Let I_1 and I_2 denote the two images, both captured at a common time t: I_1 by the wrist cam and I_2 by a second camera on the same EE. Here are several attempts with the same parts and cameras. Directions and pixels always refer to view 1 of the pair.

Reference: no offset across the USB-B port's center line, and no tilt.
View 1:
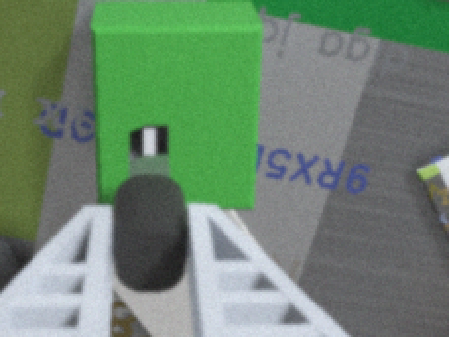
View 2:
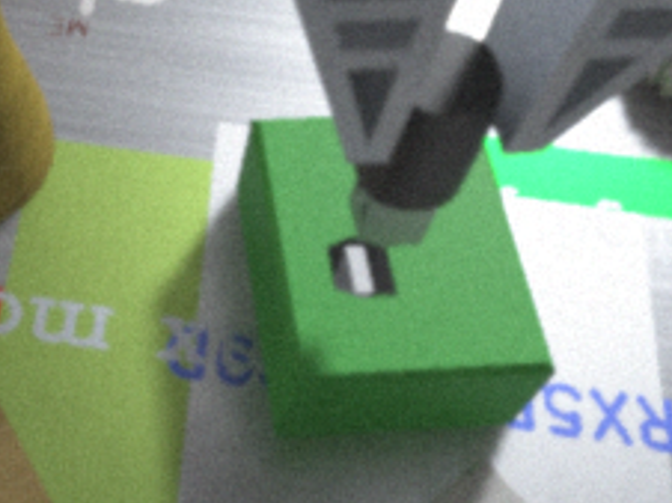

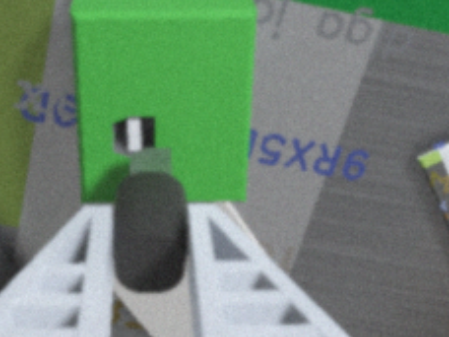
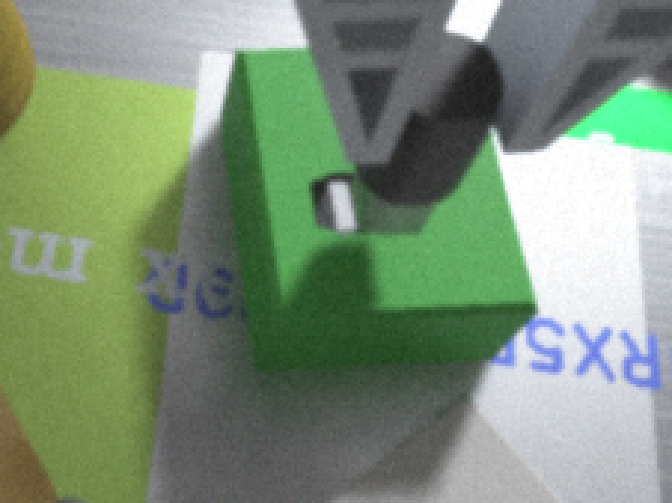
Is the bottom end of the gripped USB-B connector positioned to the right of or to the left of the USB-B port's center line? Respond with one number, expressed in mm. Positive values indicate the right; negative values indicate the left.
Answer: 3.2
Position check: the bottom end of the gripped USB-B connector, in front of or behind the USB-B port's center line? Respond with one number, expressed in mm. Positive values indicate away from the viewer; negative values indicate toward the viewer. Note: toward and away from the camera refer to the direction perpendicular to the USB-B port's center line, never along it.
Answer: 3.2
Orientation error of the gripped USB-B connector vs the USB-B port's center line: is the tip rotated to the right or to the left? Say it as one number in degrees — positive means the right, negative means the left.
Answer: 1
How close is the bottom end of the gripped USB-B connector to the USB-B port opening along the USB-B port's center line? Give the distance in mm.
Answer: 5.4 mm

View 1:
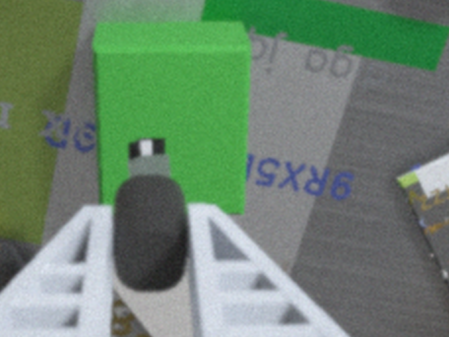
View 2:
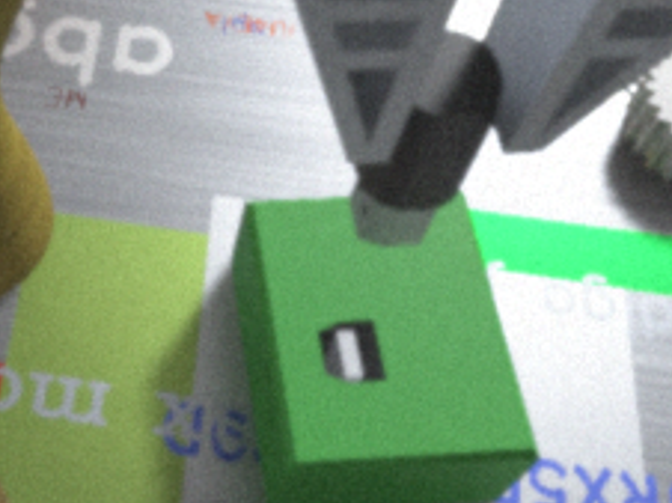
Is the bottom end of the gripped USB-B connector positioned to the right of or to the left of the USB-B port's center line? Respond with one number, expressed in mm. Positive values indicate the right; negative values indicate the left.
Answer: 0.5
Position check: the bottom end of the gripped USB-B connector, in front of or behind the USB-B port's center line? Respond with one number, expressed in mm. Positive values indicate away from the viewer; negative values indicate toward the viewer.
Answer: -7.2
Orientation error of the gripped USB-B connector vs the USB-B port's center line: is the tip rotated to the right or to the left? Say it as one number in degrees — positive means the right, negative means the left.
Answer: 0
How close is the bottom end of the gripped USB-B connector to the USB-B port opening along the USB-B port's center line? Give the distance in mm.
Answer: 23.7 mm
